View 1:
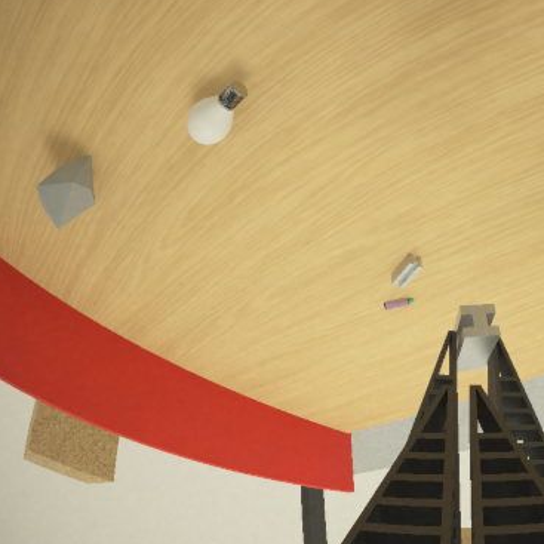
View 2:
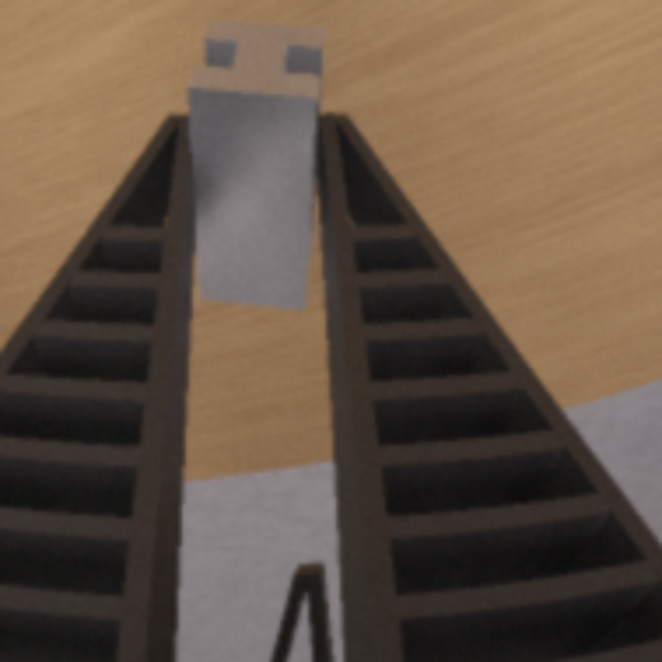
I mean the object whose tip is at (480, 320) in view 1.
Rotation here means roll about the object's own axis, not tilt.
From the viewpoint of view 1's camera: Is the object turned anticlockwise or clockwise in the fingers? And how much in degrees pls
anticlockwise, 8 degrees
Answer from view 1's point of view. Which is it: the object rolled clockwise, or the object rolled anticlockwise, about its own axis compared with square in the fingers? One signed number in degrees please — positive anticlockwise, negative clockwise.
8
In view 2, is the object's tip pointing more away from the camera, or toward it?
away
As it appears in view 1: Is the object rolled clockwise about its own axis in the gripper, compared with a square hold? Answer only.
no
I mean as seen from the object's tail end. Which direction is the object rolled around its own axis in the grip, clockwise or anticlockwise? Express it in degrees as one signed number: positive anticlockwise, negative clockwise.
-8
